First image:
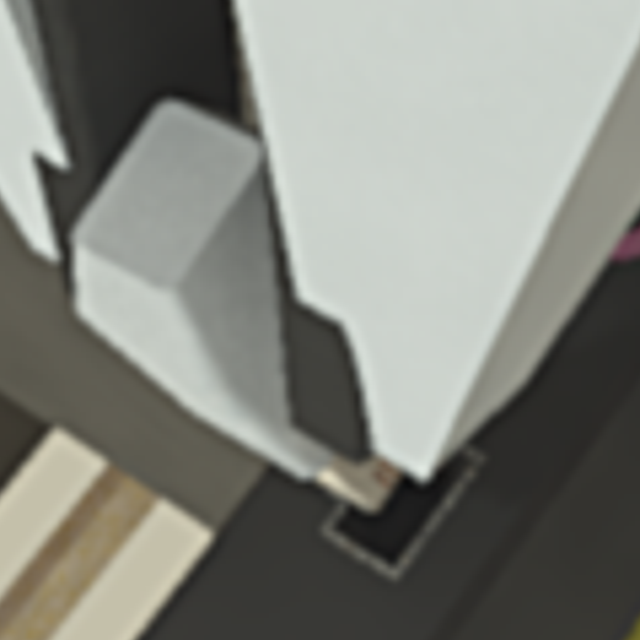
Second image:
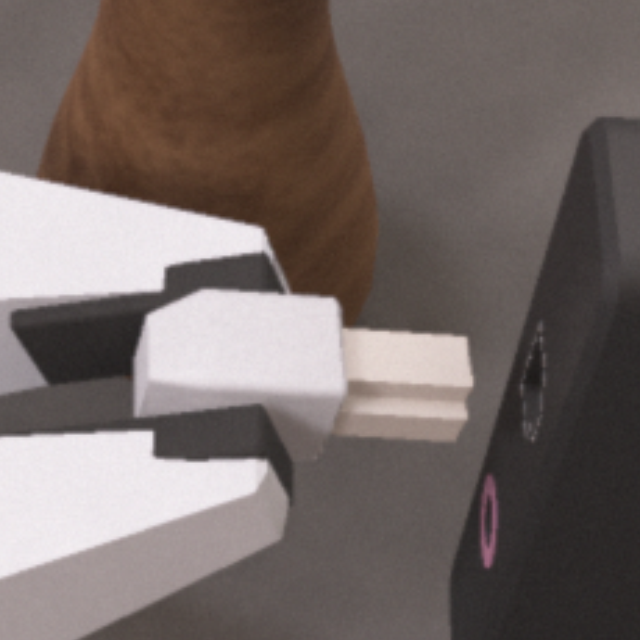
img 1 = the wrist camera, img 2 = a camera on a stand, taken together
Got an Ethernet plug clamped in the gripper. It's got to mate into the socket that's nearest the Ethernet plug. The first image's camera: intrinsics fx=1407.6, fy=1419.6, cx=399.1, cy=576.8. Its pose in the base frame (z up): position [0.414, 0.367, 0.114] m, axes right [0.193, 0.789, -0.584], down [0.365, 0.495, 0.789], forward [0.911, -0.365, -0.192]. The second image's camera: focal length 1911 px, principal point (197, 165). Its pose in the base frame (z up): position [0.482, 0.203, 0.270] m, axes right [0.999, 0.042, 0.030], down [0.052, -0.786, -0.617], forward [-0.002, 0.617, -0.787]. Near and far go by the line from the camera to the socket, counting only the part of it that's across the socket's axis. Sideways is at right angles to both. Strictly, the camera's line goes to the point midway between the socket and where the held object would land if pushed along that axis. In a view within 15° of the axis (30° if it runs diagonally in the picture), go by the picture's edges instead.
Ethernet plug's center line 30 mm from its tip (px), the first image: (217, 249)
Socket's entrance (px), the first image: (402, 494)
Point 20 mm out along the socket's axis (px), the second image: (358, 372)
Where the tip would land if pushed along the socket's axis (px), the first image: (403, 479)

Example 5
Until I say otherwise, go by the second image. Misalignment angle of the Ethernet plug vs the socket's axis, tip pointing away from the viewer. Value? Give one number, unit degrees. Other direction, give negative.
9

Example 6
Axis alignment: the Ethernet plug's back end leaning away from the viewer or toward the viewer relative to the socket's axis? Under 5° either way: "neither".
Toward
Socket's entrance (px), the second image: (533, 381)

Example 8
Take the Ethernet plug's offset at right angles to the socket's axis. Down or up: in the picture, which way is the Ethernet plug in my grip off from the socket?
down

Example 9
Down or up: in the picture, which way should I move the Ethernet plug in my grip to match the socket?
up

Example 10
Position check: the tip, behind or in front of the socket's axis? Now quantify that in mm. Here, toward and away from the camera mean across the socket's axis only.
Behind, 1 mm

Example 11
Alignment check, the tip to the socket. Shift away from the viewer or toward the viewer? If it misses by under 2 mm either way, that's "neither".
neither
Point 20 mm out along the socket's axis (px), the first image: (350, 379)
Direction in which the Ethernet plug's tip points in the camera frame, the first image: [0.33, 0.29, 0.90]

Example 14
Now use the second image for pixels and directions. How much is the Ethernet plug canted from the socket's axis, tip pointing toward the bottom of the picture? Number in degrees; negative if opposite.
1
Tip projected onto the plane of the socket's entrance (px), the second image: (532, 392)
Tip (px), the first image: (383, 434)
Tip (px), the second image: (456, 388)

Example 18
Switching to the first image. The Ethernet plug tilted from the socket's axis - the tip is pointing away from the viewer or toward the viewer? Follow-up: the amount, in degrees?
Away, 1°
